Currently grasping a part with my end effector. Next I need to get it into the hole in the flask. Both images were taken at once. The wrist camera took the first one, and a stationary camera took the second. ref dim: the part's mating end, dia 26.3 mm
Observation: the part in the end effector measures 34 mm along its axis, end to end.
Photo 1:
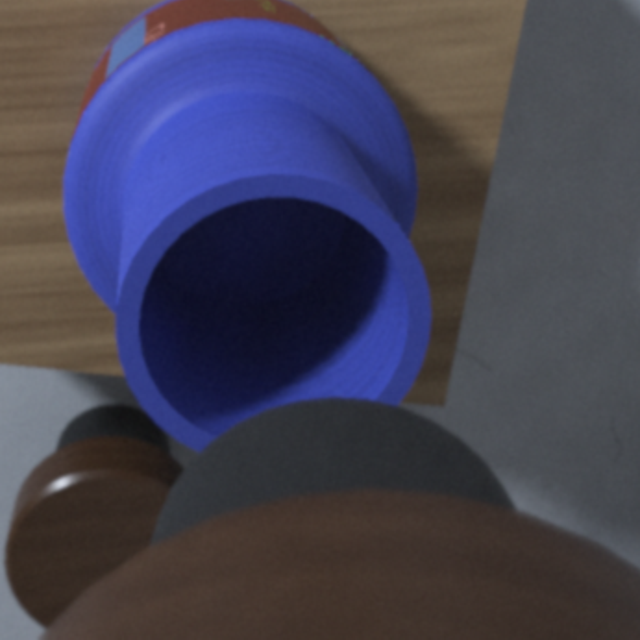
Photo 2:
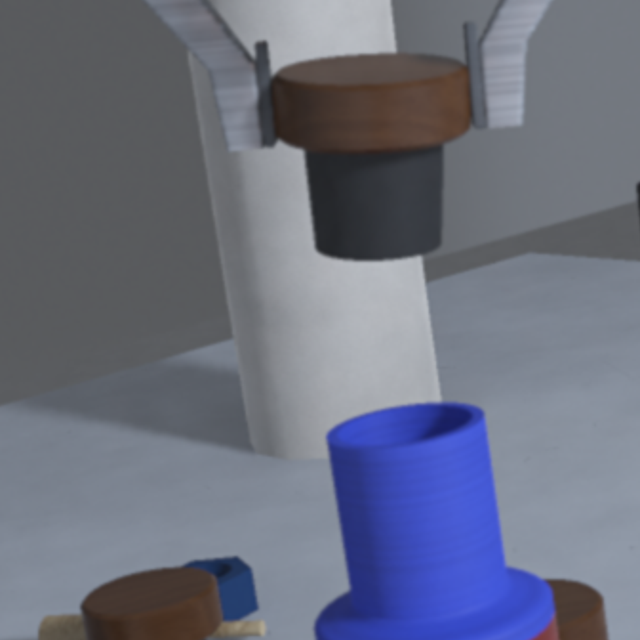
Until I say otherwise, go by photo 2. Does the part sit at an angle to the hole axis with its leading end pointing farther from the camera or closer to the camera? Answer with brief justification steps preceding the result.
If it were straight, the part would be seen about 81° from end-on
It's seen about 75° from end-on
Its back end leans 81 - 75 = 6° closer to the camera, so its leading end points farther from the camera
Answer: farther
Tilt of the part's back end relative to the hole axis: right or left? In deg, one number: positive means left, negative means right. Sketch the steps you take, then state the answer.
Leading end at (378,244)
30 mm back along its center line: (371,88)
If it were straight, that would be at (355,88)
The difference has a component of 15.7 px right
At about 5.35 px/mm, that's 15.7 / 5.35 = 2.9 mm
Its back end leans asin(2.9 / 30) = 6° that way, so its leading end points left
Answer: -6
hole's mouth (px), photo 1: (274,325)
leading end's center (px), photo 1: (337,575)
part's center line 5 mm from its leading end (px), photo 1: (344,626)
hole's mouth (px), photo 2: (405,424)
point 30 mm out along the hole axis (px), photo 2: (382,273)
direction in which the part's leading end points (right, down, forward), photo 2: [0.04, 0.96, 0.28]
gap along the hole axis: 35.6 mm
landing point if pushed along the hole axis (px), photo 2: (405,424)
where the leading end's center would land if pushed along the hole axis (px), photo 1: (274,326)
